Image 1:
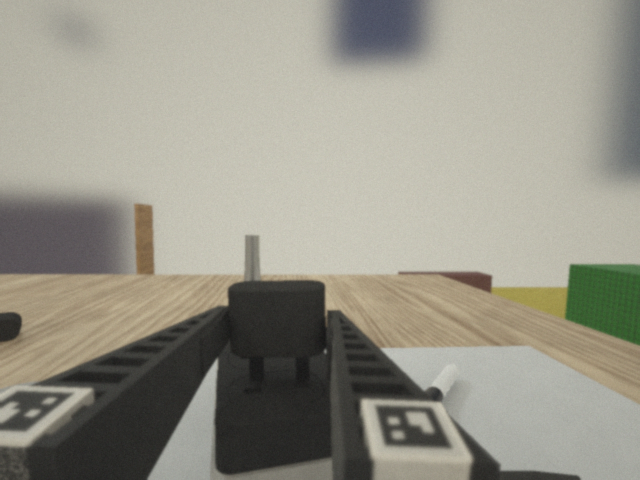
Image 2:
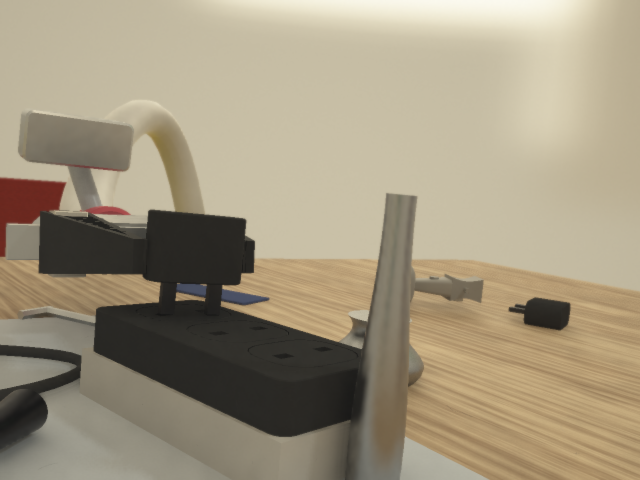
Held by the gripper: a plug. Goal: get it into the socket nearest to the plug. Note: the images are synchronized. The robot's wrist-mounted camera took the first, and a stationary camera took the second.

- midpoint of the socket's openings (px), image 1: (276, 387)
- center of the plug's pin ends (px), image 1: (280, 378)
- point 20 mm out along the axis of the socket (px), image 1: (277, 345)
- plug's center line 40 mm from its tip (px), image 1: (277, 297)
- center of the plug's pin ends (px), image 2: (189, 314)
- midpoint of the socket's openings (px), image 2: (184, 312)
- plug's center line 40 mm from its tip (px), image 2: (197, 227)
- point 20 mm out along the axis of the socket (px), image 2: (187, 270)
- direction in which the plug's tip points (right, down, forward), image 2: [-0.10, 0.99, 0.04]
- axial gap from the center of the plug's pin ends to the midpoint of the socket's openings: 0.6 mm
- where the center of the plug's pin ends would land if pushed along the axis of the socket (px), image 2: (189, 316)
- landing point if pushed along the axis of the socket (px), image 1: (280, 380)
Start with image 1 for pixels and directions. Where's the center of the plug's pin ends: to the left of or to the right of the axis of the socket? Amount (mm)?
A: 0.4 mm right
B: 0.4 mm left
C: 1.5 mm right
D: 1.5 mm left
C
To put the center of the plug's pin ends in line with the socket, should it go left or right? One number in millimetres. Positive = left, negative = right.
+1.5
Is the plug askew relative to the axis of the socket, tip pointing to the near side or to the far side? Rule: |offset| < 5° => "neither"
neither
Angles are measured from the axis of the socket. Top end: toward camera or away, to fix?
away
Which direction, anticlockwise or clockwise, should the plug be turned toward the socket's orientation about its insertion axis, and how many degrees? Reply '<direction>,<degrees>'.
anticlockwise,16
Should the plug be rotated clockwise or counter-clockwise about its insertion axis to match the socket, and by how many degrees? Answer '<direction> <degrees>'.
counter-clockwise 16
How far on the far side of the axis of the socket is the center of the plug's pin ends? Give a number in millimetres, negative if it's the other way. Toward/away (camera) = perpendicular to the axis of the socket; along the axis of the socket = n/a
+7.5
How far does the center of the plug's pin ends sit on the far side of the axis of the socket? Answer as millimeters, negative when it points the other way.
+7.5
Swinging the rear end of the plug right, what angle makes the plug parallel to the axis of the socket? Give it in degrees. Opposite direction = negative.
+2
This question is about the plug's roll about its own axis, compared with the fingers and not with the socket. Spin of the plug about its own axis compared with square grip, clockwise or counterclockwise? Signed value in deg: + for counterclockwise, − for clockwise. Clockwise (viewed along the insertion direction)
0
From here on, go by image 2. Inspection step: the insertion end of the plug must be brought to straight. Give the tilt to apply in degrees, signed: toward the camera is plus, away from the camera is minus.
-3°
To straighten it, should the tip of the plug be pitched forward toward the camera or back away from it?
The tip should be pitched back away from the camera.
